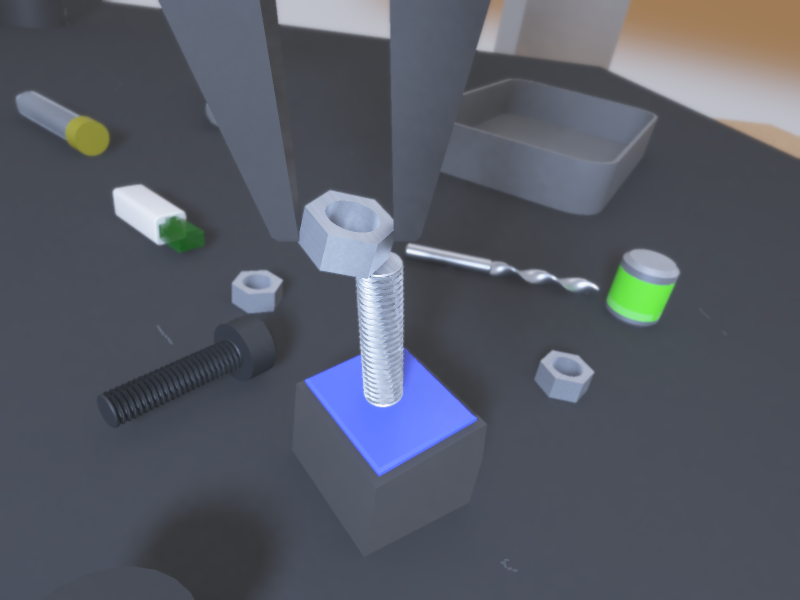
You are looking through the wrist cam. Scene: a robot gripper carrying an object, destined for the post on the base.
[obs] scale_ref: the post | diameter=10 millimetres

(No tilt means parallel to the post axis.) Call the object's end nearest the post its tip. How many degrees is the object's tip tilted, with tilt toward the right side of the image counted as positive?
-16°

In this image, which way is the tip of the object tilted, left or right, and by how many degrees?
Left, 16 degrees

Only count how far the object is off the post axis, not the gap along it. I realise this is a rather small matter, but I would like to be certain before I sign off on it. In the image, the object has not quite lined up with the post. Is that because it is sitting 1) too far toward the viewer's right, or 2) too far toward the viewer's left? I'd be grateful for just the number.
2

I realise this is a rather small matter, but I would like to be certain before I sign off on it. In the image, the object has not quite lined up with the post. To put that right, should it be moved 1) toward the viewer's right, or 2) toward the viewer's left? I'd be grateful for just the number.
1

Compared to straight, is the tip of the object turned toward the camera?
No
